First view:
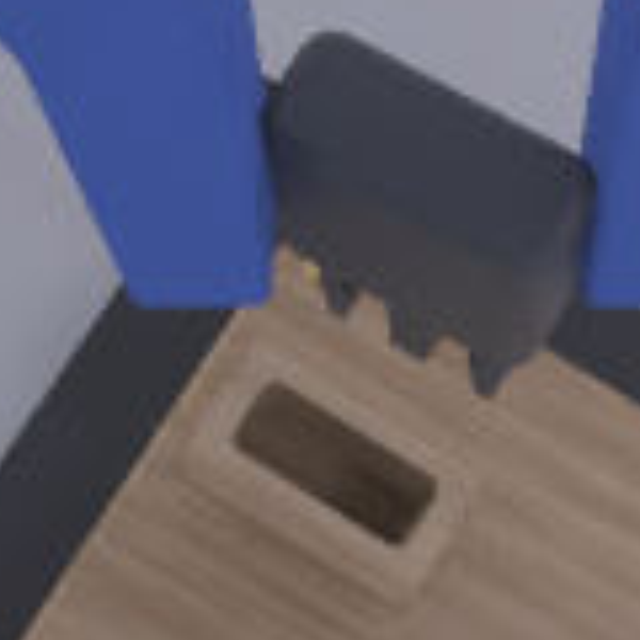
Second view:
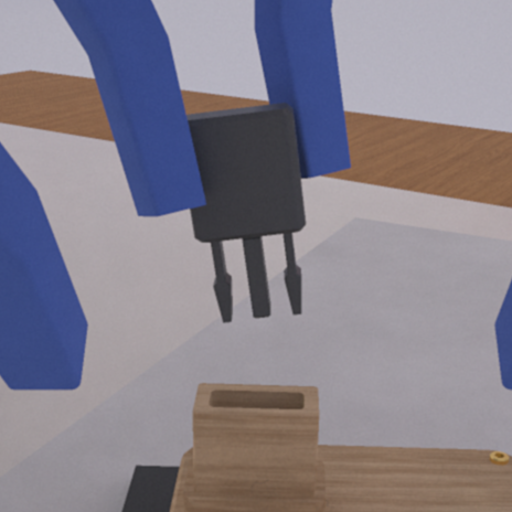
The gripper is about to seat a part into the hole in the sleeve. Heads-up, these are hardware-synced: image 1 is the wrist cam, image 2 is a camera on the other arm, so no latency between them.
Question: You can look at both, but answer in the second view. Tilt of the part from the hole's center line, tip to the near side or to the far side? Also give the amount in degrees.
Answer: 1° to the near side
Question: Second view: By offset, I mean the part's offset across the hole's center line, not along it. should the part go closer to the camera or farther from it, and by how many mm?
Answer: closer to the camera, 12.0 mm
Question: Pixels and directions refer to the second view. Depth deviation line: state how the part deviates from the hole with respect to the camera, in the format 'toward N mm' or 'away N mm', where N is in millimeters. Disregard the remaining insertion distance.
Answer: away 12.0 mm
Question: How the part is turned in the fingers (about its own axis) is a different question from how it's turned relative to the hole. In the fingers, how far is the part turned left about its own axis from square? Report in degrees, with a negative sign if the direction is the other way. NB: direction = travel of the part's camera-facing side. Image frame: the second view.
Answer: 30
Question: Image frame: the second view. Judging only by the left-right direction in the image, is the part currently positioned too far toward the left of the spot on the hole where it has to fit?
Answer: No
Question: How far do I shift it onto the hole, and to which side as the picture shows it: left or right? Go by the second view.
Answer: 0.7 mm to the left
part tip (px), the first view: (426, 324)
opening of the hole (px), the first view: (335, 463)
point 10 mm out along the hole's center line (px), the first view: (343, 449)
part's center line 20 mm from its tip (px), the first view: (426, 246)
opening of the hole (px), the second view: (257, 399)
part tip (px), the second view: (262, 313)
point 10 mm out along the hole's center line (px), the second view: (257, 351)
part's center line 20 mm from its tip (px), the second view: (248, 214)
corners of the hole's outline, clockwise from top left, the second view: (211, 389), (304, 392), (304, 409), (208, 406)
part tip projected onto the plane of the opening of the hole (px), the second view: (261, 372)
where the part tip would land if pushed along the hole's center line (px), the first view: (409, 351)
